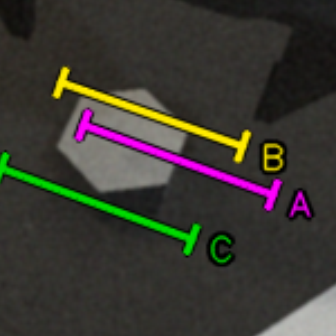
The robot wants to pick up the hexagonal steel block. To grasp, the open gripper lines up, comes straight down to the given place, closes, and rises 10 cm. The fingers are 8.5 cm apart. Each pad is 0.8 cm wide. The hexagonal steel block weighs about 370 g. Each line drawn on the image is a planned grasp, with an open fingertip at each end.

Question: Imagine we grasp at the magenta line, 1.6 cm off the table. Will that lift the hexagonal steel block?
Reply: No.
